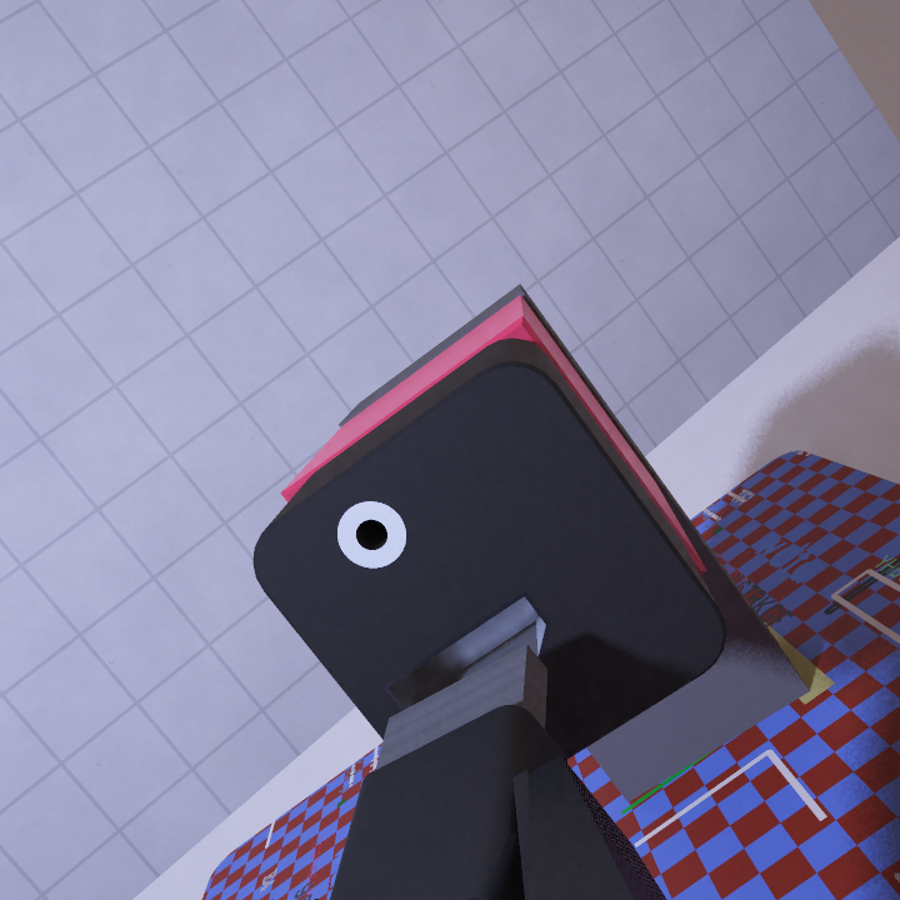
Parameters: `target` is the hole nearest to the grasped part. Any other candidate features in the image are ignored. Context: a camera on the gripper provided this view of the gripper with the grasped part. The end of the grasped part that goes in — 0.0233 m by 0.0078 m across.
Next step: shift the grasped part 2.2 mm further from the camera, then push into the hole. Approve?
No. That move goes the wrong way. Tilt the grasped part's rear end 2° to the right and 13° nearer to the camera, pivoting on its tip. Move the grasped part 2.2 mm nearer to the camera. Then guide it straight in.

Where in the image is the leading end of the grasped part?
(473, 701)

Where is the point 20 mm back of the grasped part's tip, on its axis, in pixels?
(457, 810)

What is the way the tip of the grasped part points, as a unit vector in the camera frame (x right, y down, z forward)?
[0.12, -0.41, 0.90]

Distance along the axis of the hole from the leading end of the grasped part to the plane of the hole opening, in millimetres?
6.5 mm

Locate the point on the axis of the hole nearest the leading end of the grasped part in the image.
(471, 685)

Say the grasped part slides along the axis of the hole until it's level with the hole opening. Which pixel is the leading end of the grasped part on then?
(475, 680)

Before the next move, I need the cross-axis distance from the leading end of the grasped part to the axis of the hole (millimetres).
2.2 mm
